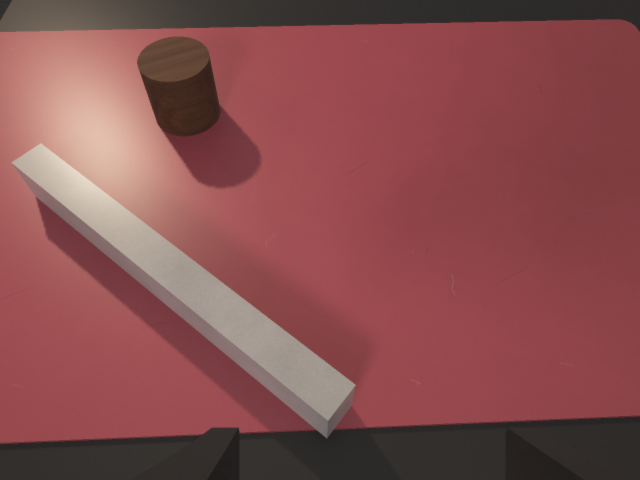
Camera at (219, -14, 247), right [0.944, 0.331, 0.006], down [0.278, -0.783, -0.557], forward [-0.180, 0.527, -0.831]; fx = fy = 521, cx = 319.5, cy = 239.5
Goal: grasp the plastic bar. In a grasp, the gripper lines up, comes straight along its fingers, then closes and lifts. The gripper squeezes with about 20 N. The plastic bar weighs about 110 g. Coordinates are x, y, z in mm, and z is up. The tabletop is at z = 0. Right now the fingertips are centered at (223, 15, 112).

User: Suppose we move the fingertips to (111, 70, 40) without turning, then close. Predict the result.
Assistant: The fingers miss it, and close on air.
